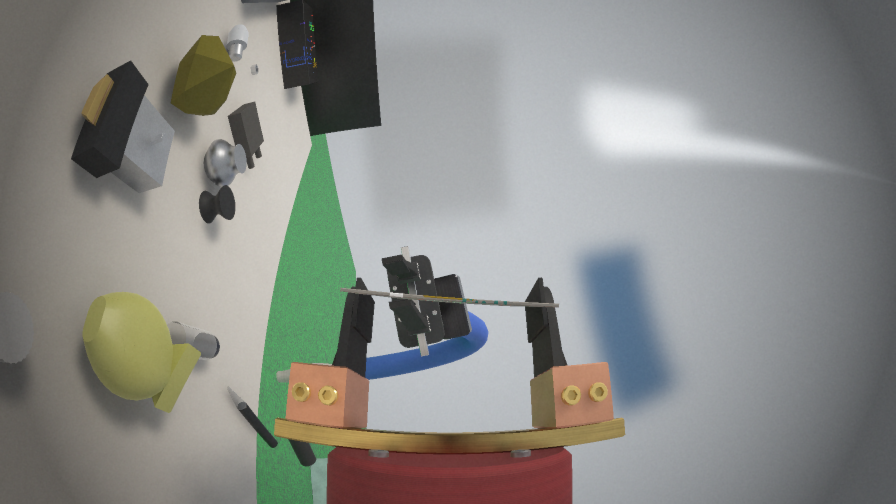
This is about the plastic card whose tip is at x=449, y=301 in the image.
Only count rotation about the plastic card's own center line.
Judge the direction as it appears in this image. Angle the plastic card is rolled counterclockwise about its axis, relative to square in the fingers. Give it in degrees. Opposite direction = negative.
-4
